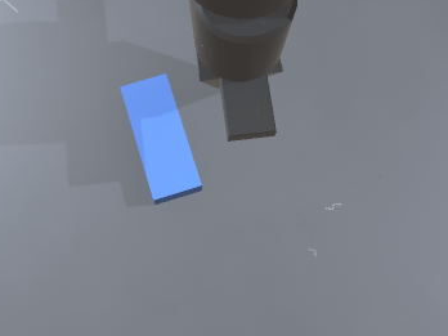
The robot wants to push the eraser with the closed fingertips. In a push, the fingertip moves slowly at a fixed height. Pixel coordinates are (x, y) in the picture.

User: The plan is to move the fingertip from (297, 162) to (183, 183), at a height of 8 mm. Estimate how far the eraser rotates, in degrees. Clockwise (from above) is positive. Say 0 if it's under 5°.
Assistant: 20
